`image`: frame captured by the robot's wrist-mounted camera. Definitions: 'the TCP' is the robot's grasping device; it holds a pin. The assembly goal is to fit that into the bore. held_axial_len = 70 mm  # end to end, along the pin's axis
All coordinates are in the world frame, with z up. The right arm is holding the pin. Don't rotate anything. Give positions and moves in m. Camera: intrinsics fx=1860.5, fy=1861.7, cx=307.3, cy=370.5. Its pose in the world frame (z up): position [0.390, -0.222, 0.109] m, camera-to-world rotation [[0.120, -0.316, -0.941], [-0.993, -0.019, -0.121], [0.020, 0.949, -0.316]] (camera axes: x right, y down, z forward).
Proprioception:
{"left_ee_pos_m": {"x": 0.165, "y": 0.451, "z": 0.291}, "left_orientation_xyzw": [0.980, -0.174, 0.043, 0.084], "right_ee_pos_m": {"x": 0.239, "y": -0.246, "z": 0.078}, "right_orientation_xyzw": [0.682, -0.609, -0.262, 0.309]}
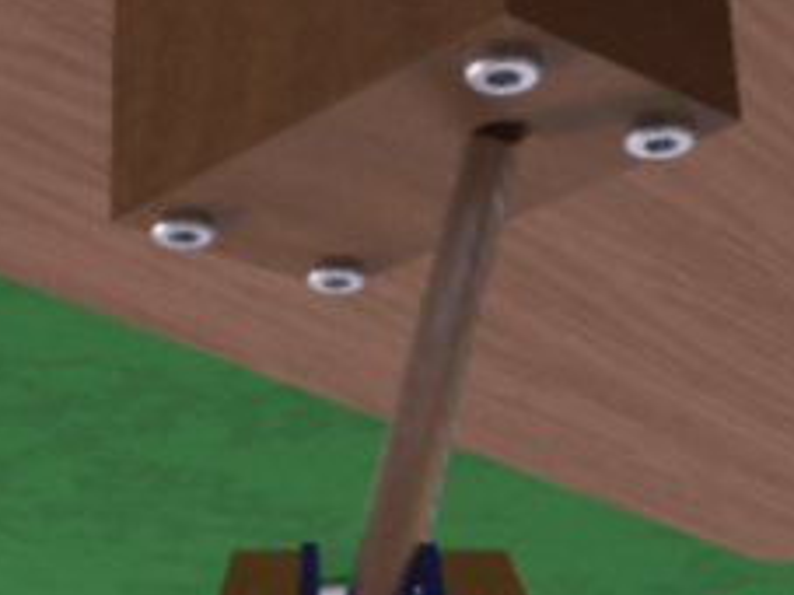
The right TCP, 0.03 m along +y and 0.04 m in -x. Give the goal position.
{"x": 0.199, "y": -0.216, "z": 0.078}
